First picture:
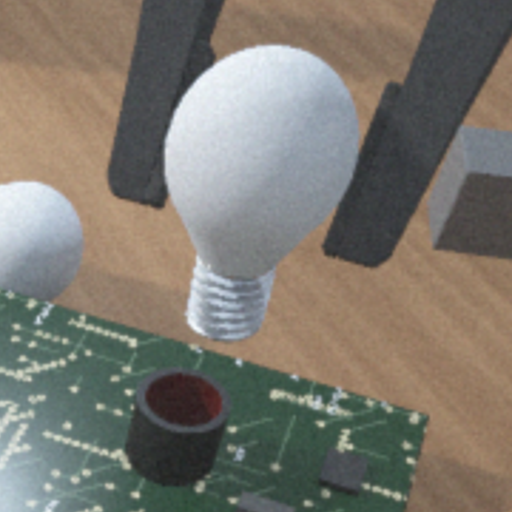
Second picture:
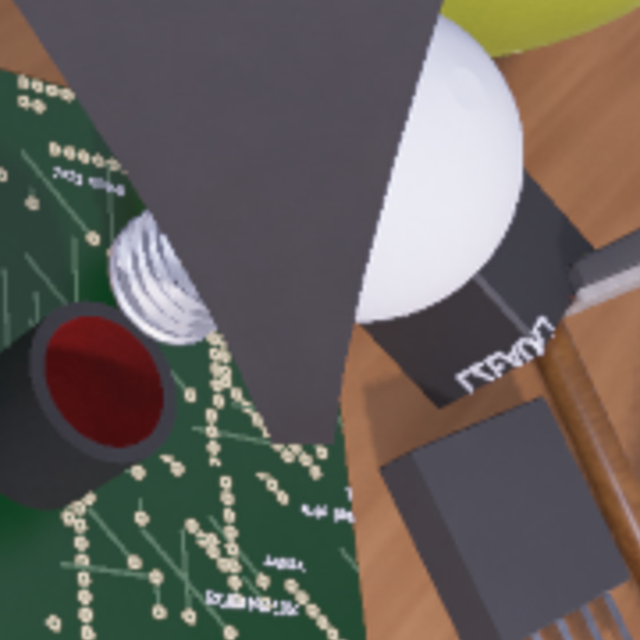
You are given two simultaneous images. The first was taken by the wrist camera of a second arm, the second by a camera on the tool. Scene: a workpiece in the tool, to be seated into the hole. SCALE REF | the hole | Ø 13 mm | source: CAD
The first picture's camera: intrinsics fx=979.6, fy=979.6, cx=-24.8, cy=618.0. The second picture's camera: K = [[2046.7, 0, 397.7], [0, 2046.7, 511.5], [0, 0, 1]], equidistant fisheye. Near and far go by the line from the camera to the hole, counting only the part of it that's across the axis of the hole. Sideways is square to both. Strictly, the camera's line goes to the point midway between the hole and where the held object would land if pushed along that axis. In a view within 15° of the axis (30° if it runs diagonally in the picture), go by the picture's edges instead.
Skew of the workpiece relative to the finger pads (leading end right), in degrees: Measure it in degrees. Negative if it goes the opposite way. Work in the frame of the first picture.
0
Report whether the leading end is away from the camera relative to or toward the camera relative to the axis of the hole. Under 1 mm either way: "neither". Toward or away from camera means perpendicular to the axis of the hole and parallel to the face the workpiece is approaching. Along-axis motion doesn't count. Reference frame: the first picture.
away
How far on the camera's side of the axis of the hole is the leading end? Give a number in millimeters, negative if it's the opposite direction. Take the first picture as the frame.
-3.0
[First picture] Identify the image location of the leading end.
[224, 320]
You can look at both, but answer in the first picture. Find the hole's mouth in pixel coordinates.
[183, 399]
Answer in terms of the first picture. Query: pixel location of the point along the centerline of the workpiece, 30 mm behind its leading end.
[264, 131]
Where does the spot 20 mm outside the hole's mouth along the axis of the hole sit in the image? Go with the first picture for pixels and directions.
[209, 299]
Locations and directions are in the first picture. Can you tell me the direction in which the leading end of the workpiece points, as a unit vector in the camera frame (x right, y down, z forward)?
[0.03, 0.60, 0.80]
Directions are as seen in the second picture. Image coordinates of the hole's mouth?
[104, 381]
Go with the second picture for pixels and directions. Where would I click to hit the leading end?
[162, 282]
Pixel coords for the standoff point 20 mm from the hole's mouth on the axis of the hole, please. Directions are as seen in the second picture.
[231, 293]
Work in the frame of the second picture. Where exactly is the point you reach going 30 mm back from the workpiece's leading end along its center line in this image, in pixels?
[384, 141]
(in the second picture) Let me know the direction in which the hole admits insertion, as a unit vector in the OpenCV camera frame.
[-0.64, 0.33, 0.70]
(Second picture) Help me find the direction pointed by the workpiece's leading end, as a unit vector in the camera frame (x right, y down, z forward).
[-0.64, 0.28, 0.72]
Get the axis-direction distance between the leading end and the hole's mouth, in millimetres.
14.8 mm
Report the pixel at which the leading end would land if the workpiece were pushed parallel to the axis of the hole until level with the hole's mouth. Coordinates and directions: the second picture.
[72, 348]
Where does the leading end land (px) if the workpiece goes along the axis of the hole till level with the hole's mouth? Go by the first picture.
[204, 391]
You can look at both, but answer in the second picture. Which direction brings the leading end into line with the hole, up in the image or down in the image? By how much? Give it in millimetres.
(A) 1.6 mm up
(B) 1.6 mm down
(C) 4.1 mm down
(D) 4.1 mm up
C
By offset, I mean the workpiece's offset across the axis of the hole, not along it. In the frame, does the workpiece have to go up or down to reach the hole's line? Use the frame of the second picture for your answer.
It has to go down in the frame.
